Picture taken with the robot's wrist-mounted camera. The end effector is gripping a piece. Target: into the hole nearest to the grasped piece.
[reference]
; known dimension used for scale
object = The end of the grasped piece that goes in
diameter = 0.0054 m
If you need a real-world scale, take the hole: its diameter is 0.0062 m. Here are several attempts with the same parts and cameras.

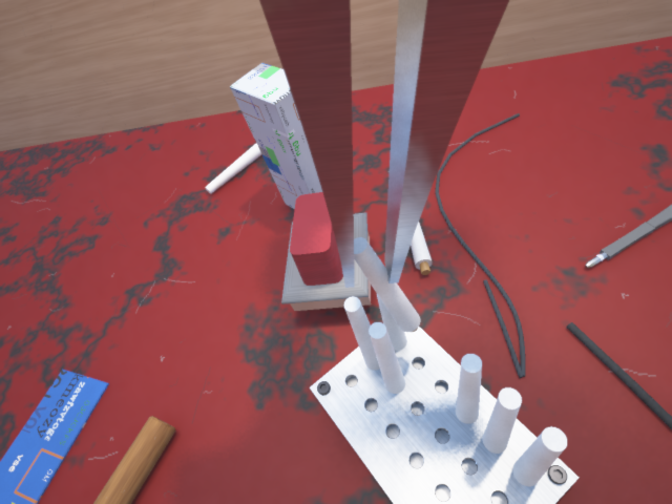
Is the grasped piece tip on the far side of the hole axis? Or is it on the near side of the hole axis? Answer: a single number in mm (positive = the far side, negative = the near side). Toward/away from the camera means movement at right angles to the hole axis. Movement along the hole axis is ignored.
4.8

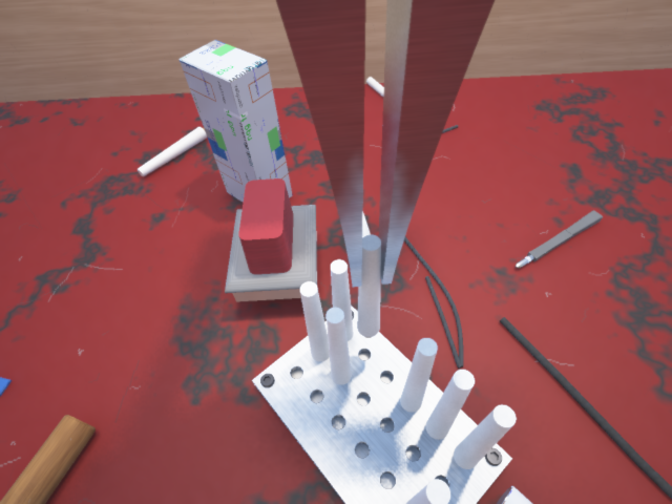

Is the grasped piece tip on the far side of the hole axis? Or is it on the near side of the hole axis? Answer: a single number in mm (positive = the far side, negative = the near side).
-0.1

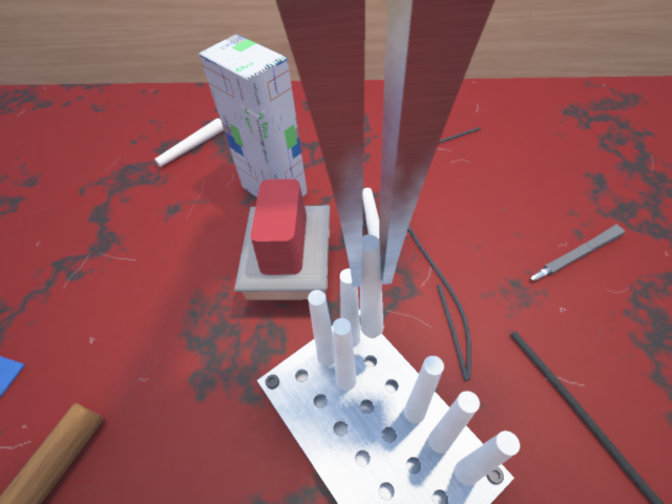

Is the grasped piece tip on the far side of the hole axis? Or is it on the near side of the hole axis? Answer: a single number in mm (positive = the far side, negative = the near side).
3.3

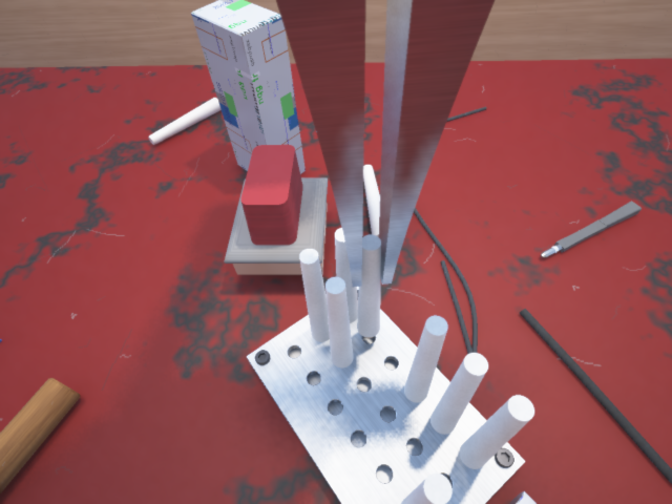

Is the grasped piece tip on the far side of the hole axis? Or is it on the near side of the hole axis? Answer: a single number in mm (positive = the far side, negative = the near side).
-0.1

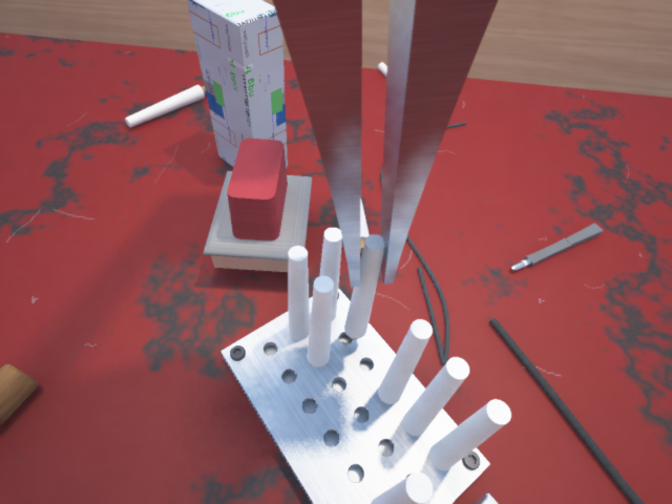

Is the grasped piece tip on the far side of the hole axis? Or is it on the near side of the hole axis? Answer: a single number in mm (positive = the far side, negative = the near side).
-0.5

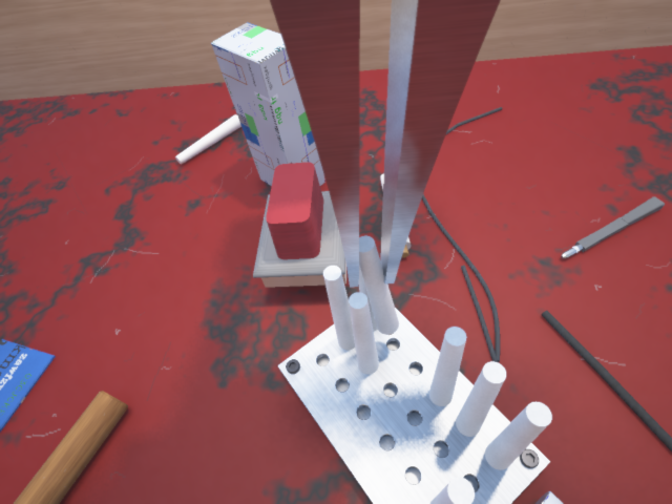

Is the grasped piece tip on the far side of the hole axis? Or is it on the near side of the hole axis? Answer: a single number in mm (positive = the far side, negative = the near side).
0.1

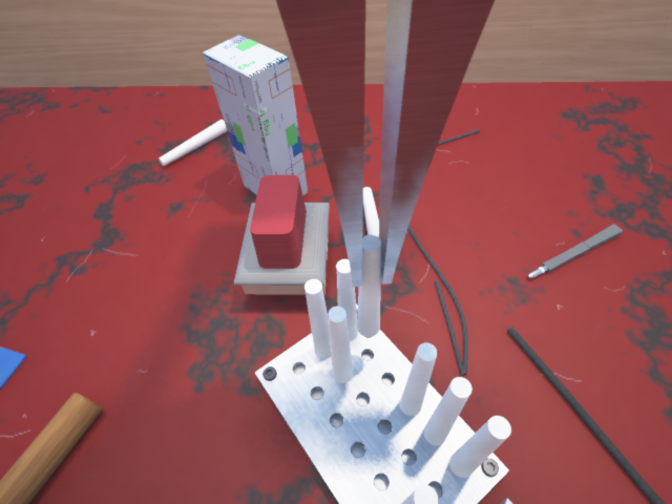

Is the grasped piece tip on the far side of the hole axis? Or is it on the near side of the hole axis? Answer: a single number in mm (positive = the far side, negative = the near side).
0.0

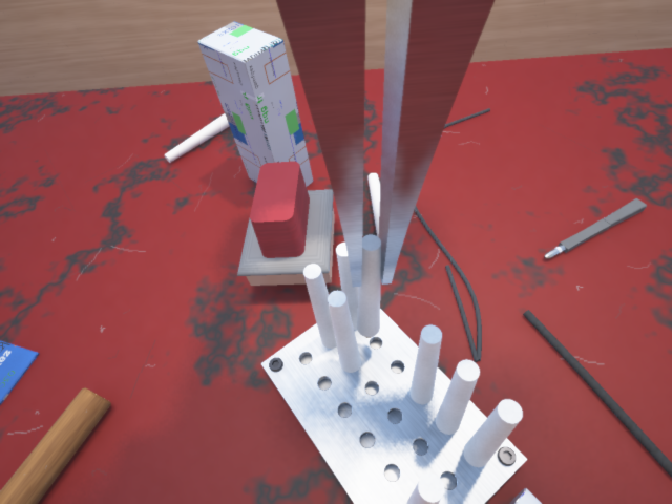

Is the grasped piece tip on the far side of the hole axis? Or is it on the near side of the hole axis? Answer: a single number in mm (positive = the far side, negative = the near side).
-1.7
